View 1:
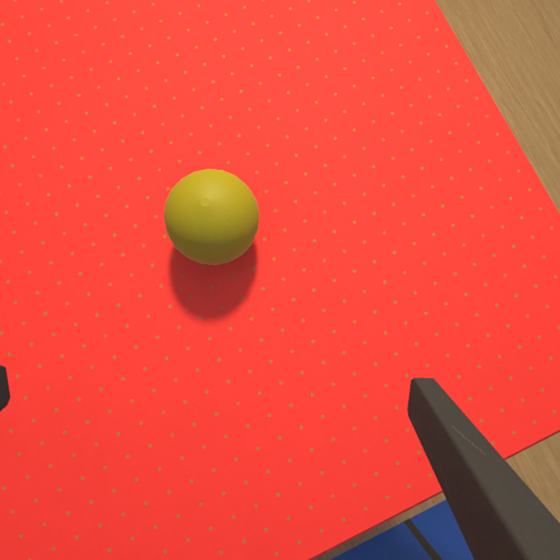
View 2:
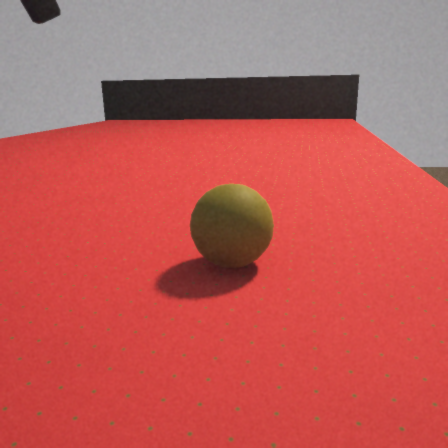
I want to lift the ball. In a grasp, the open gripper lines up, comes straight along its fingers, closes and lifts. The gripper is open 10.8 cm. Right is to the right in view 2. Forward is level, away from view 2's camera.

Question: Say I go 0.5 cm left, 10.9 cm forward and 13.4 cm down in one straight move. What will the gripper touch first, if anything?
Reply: The ball
